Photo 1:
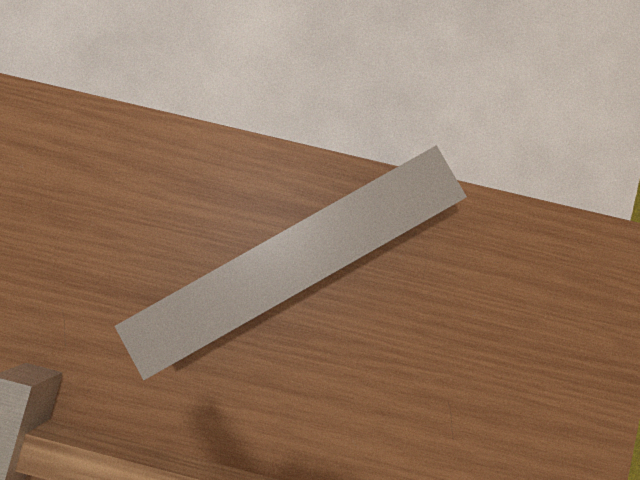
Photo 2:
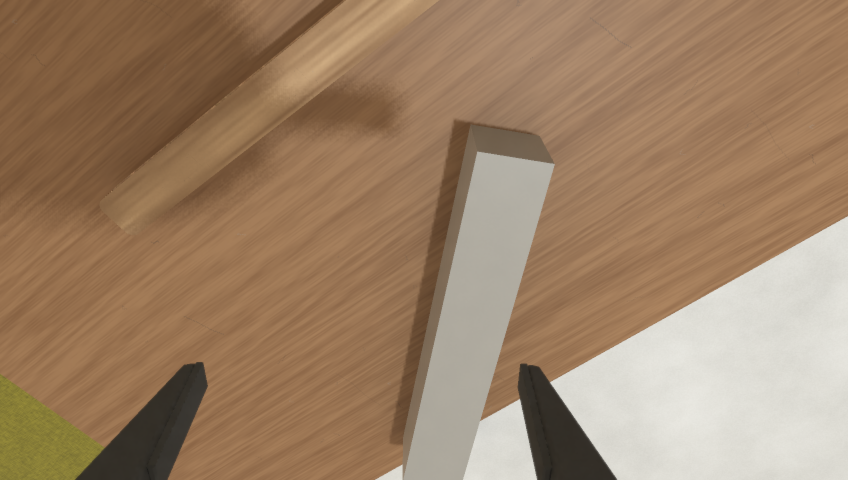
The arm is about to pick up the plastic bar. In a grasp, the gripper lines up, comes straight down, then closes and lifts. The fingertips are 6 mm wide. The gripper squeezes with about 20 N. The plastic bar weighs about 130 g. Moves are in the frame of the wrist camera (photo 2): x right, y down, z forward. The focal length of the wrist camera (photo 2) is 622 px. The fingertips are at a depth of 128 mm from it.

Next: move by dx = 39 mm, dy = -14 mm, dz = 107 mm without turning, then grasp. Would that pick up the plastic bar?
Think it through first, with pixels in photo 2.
Open fingertips: (408, 274) and (577, 275)
Their height above the table: 37 mm
Way in: clear.
Between the pads: nothing. They close 7 mm short of it.
Answer: No
